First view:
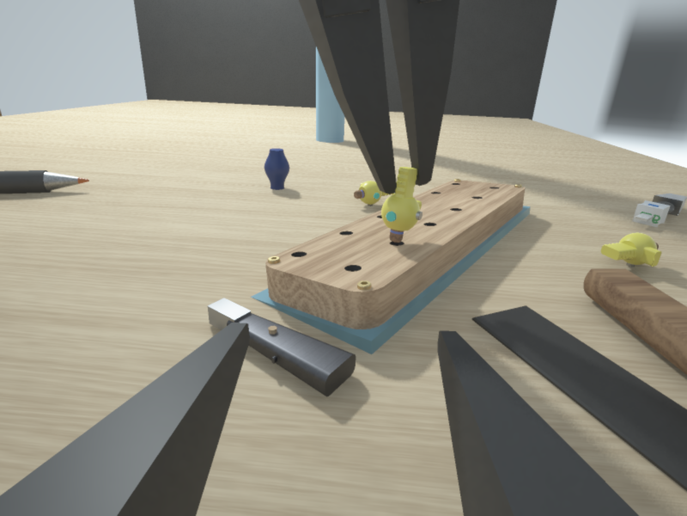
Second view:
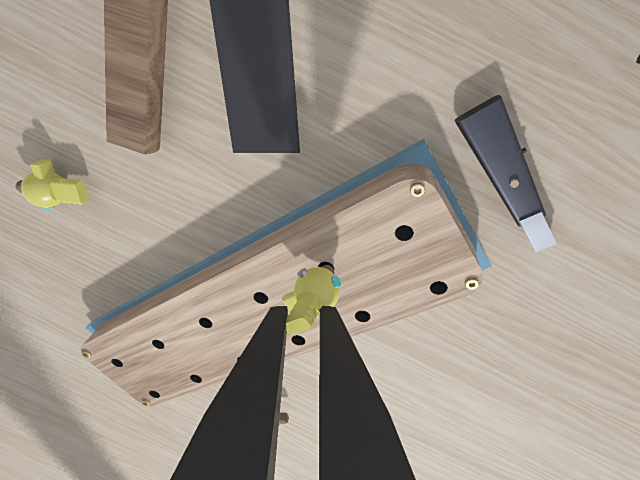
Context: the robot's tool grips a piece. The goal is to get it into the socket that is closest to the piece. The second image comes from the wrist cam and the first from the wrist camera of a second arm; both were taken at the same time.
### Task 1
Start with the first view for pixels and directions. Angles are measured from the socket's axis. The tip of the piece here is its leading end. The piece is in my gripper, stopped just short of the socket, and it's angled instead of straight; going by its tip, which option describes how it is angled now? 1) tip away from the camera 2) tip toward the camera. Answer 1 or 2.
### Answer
2

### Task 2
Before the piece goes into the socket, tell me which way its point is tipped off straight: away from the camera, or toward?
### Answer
Toward

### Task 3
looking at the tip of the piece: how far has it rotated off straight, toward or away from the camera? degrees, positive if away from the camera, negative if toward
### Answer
-5°

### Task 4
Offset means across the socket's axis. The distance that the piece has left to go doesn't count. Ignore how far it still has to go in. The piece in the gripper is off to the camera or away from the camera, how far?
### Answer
To the camera, 1.0 mm.

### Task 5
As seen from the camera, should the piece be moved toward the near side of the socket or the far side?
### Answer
far

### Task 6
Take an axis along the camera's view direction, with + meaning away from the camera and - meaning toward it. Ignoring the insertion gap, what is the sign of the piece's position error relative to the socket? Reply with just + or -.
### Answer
-

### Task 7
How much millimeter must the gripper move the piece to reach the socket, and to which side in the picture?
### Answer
0.7 mm to the right

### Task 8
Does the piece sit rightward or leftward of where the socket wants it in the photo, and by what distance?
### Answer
Leftward, 0.7 mm

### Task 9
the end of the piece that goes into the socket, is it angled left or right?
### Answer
left
